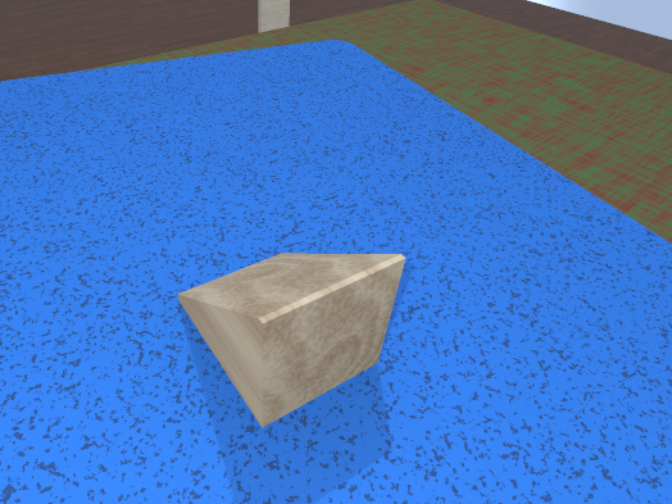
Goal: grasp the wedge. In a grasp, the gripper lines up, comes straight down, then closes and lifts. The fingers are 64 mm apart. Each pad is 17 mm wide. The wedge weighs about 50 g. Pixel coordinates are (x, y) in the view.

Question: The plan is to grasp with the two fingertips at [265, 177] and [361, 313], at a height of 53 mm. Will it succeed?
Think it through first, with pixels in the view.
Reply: Way in: clear.
Between the pads: nothing. They close 3 mm short of it.
Answer: No.
